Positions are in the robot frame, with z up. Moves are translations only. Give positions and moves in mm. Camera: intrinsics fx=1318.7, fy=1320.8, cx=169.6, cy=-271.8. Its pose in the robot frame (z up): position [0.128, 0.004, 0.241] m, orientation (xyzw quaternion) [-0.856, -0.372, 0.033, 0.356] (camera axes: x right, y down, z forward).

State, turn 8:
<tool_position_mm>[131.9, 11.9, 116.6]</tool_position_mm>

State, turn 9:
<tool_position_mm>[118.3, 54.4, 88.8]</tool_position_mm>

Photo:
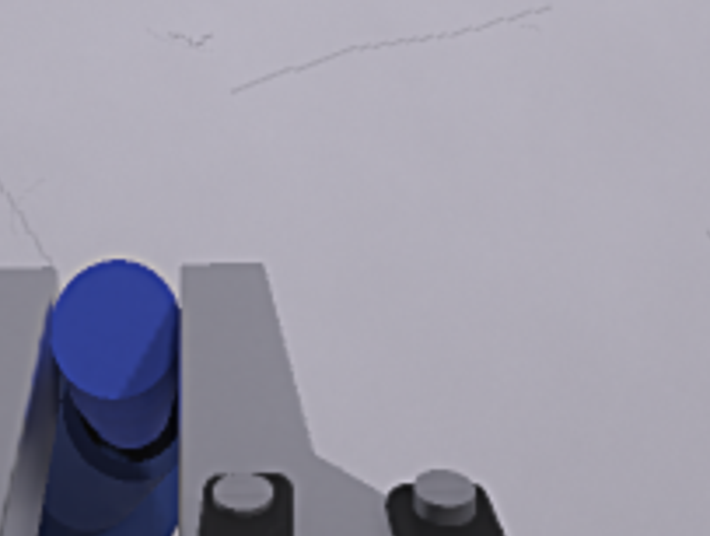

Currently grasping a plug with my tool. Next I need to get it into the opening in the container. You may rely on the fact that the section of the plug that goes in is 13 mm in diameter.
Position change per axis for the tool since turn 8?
[-13.6, 42.5, -27.8]
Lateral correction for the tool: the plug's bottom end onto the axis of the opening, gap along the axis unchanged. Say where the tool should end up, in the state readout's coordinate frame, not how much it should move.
[118.3, 55.5, 88.8]
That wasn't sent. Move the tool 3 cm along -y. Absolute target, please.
[118.3, 24.4, 88.8]
